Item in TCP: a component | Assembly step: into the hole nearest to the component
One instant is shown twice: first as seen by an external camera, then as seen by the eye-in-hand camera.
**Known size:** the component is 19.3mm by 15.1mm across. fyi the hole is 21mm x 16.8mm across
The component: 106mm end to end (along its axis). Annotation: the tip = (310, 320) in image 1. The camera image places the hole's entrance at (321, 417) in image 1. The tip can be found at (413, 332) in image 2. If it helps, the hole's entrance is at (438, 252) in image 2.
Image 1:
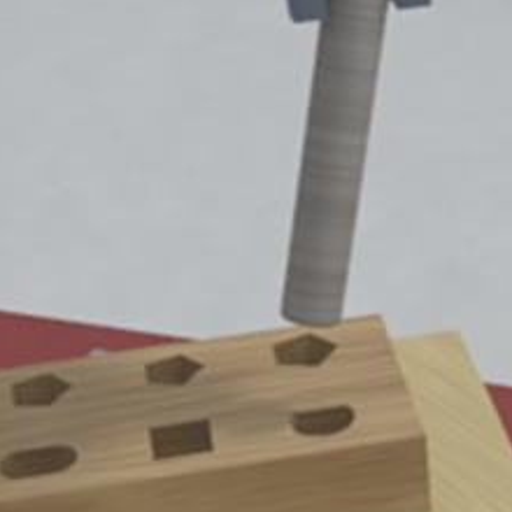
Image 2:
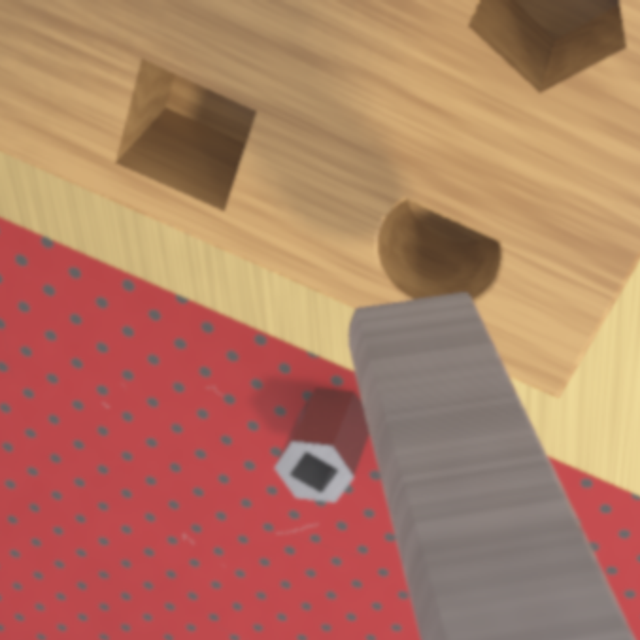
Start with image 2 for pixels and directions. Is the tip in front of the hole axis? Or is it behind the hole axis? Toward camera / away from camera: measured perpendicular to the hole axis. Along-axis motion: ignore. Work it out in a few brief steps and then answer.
Image 2: tip at (413, 332), hole at (438, 252)
Image 1: tip at (310, 320), hole at (321, 417)
Let g be the gap along the axis, d the offset away from image 2's camera, and s the offset to the right in image 2
s ≈ 0.6 mm
In image 2 it looks 11.7 mm out along the axis: 0.49 g + 0.87 d = 11.7
In image 1 it looks 30.3 mm out along the axis: 0.84 g - 0.53 d + 0.09 s = 30.3
Solving: g = 32.8 mm, d = -5.0 mm
=> In front
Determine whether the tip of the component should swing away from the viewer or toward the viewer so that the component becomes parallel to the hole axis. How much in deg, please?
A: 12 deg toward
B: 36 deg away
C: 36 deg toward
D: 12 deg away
A
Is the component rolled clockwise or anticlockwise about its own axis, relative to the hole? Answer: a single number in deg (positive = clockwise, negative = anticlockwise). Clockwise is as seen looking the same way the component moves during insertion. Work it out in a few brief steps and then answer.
Across its tip, its midline runs from (355, 340) to (472, 323)
Matched to the hole, that would run from (358, 315) to (467, 348)
So it's rolled about 27° anticlockwise
=> -27
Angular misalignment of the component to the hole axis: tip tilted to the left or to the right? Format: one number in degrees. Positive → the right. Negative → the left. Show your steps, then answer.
Tip at (413, 332)
50 mm back along its center line: (482, 522)
If it were straight, that would be at (332, 561)
The difference has a component of 125.8 px to the right
At about 9.01 px/mm, that's 125.8 / 9.01 = 14.0 mm
Its back end leans asin(14.0 / 50) = 16° that way, so its tip points to the left
=> -16
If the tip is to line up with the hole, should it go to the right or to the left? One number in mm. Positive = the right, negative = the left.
-0.6
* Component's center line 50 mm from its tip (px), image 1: (333, 159)
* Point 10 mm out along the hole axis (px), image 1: (318, 391)
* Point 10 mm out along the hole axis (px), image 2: (428, 281)
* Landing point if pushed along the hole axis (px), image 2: (450, 229)
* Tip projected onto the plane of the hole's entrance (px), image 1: (319, 409)
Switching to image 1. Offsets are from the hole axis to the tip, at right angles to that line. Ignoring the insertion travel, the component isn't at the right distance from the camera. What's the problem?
It's too far from the camera.
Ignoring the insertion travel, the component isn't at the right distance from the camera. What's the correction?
Bring it closer to the camera.
